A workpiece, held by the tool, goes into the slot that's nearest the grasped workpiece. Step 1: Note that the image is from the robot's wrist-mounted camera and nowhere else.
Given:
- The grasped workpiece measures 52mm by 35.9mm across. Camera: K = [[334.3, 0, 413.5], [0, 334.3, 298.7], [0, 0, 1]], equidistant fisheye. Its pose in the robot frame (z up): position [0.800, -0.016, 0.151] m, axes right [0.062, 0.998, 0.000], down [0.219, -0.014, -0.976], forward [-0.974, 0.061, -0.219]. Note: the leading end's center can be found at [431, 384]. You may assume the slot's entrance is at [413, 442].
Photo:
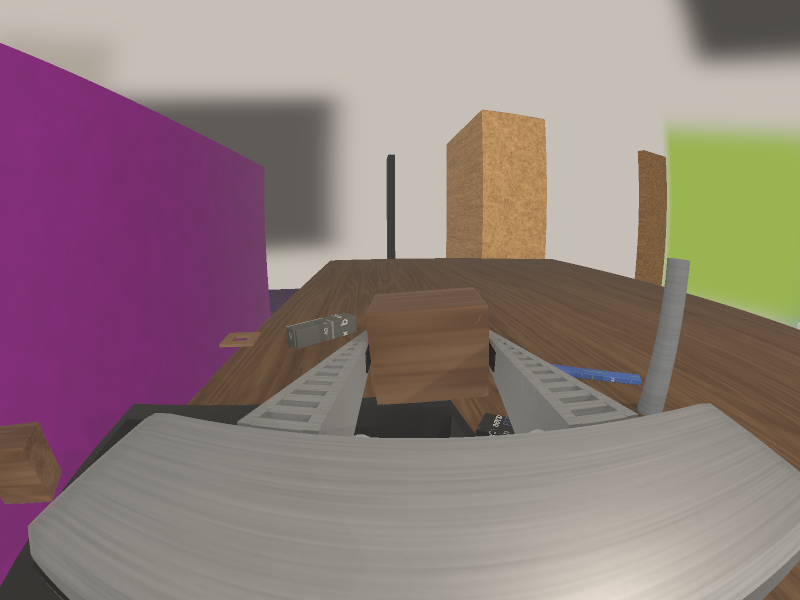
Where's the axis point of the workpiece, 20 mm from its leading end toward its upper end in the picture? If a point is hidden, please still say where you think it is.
[428, 348]
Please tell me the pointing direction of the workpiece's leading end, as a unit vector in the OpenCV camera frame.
[0.08, 0.97, 0.25]
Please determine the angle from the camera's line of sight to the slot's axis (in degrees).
53
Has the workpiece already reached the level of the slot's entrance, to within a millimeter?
no
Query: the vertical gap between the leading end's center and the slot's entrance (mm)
25.0
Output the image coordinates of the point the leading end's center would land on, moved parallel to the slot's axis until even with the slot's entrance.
[430, 424]
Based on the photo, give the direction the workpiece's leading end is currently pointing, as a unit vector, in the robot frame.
[-0.03, 0.08, -1.00]
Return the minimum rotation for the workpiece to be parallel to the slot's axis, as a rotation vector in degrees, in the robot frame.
[-5, -1, 0]
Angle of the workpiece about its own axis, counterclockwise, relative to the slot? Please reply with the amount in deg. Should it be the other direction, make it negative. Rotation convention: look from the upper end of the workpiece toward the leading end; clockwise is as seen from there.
-14
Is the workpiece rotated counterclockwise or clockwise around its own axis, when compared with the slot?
clockwise
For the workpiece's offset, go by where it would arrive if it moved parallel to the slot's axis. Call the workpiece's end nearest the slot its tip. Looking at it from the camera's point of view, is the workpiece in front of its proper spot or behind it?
behind
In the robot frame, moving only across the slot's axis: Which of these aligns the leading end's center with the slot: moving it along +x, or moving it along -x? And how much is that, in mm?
15.9 mm +x
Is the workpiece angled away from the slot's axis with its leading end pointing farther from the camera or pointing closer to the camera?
farther
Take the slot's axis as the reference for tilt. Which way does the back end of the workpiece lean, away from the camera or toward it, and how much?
Toward the camera, 2 degrees.
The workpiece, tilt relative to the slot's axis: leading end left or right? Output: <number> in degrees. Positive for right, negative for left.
4
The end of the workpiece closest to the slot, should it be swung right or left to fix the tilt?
It should be swung left.
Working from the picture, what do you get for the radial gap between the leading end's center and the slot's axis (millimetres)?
18.8
